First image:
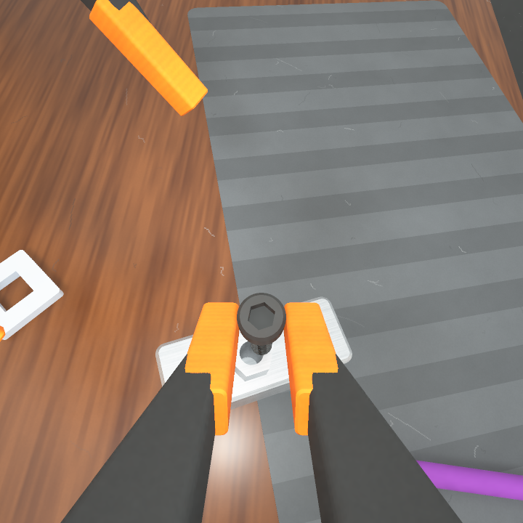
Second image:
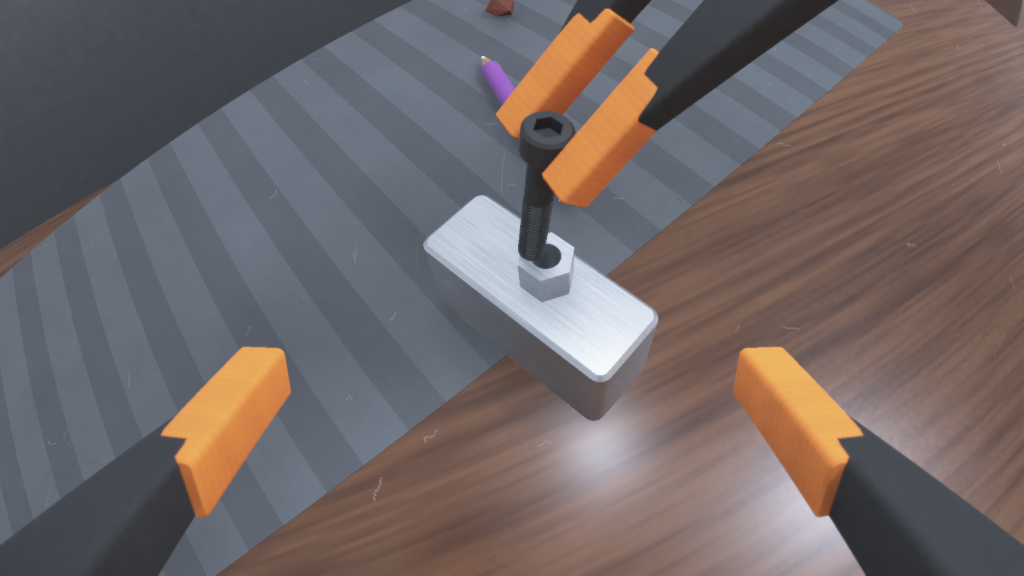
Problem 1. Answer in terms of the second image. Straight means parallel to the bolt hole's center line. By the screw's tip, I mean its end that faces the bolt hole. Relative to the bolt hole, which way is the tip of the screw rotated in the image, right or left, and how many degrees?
Left, 7 degrees

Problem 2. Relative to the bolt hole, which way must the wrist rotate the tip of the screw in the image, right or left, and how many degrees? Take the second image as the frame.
Right, 7 degrees

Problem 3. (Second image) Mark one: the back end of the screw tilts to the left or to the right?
right

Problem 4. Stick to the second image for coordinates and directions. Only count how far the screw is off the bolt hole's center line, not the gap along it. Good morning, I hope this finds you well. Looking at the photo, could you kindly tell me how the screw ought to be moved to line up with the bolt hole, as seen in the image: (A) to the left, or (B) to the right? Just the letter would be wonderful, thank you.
B

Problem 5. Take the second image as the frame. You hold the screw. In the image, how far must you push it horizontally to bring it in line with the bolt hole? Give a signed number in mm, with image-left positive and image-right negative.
-4.2 mm

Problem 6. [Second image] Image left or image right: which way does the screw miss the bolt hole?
Image left

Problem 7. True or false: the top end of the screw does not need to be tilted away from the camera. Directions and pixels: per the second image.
False

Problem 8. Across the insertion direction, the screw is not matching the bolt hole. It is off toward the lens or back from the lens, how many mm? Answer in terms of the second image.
Back from the lens, 1.9 mm.

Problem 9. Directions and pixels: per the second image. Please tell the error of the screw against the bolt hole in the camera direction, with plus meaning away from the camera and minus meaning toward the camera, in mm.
+1.9 mm
